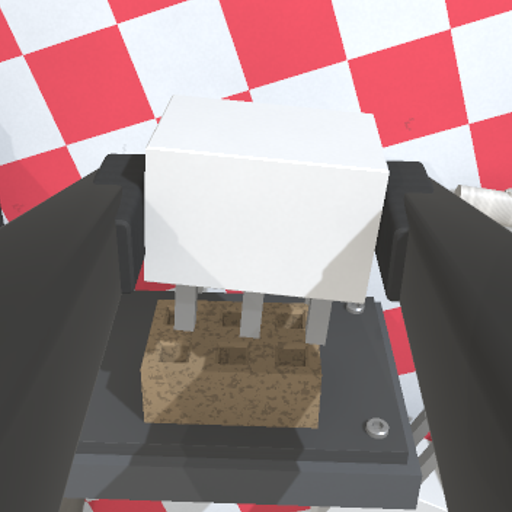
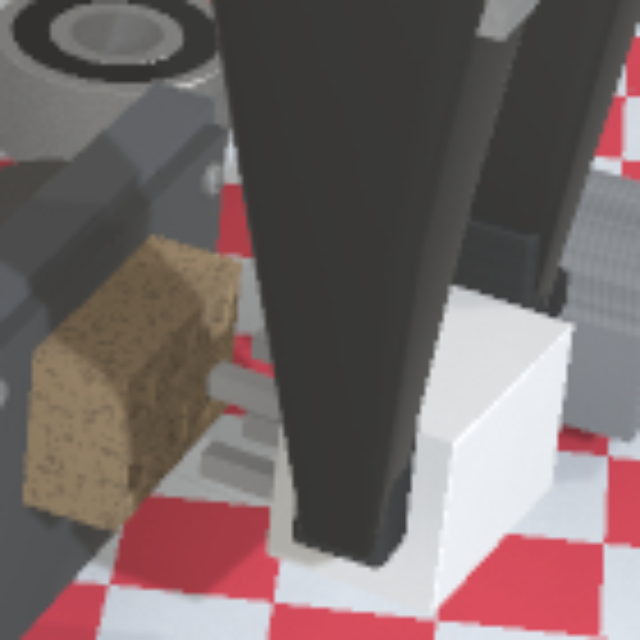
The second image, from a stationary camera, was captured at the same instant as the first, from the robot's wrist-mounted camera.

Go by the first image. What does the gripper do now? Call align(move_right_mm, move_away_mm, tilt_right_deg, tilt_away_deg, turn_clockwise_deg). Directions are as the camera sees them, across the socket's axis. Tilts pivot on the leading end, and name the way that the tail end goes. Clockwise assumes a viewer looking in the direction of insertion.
align(-3.6, 8.4, -4, 0, -2)

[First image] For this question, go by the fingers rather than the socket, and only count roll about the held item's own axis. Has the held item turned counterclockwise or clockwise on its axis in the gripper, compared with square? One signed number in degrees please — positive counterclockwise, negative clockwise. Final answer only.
-2

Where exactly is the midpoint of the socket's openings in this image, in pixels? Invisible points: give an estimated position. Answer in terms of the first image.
(233, 334)

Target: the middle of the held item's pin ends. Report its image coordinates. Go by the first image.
(251, 311)

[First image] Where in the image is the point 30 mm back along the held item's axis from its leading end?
(266, 170)

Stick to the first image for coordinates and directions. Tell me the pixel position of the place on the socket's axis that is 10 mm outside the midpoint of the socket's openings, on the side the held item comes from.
(234, 295)

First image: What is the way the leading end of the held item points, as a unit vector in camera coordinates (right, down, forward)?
[-0.08, 0.89, 0.46]

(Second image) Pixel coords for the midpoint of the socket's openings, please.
(180, 394)

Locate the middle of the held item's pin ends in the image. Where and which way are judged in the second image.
(253, 379)

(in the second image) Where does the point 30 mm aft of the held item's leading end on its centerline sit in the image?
(453, 448)

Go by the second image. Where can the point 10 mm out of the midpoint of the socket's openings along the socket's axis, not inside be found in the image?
(246, 414)

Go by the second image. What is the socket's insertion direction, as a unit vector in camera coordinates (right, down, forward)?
[-0.94, -0.22, 0.27]

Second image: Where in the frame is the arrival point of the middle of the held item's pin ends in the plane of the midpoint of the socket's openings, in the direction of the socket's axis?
(172, 355)

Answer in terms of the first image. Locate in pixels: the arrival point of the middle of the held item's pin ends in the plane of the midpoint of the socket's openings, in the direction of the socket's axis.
(250, 361)

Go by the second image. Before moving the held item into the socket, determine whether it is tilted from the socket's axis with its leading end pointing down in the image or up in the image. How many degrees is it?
up, 2 deg

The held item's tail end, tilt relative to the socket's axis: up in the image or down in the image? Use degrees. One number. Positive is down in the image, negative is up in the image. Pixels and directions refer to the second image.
2
